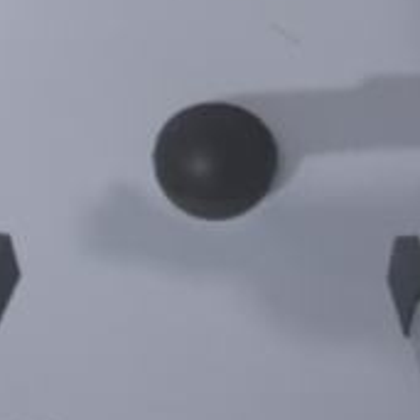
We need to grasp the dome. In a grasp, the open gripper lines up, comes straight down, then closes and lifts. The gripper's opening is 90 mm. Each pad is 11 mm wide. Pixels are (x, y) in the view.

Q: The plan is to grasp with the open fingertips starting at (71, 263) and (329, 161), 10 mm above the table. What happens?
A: It slips out of the fingers as they lift.
